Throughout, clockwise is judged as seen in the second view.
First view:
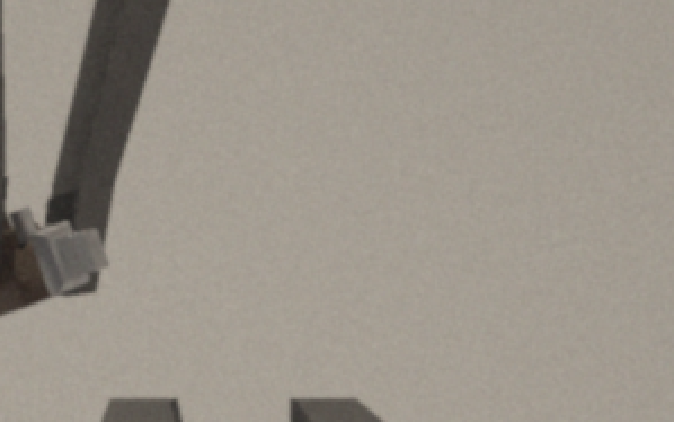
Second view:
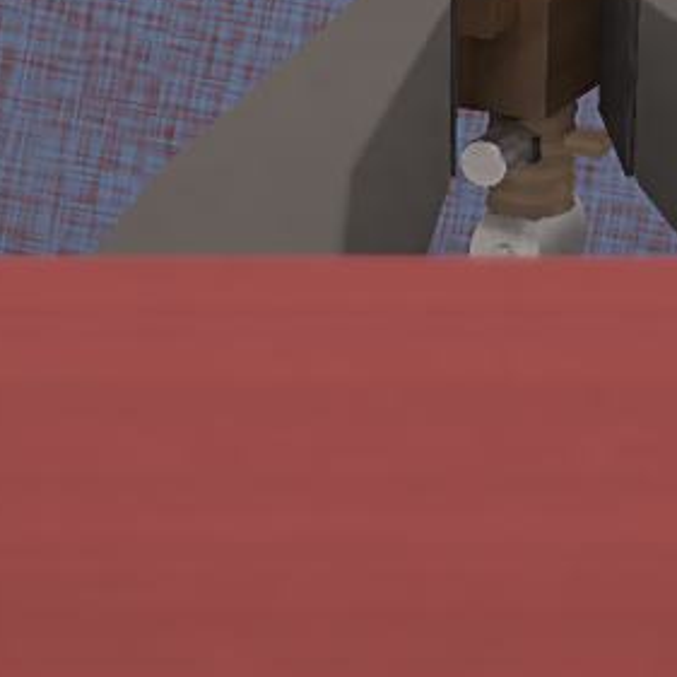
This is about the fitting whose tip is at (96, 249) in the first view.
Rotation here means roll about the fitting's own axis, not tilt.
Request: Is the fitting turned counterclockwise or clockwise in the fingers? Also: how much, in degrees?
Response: Clockwise, 28°
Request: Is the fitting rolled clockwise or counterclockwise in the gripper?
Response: Clockwise
